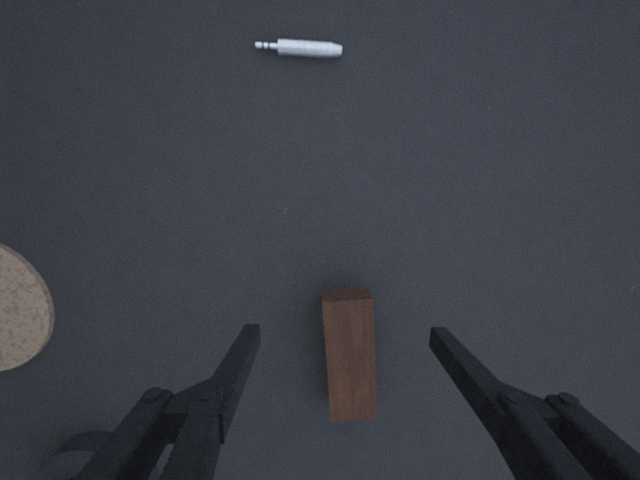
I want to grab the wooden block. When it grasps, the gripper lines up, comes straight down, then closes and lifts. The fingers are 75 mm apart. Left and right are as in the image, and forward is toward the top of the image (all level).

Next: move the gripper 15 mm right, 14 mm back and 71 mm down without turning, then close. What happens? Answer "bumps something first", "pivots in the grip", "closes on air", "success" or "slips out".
success

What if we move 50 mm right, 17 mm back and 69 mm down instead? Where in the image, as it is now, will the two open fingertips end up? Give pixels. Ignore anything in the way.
(352, 303) and (458, 304)

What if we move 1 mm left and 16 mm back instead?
(259, 366) and (424, 368)

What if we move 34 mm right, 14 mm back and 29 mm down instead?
(333, 330) and (467, 332)

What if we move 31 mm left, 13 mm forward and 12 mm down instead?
(199, 296) and (356, 299)
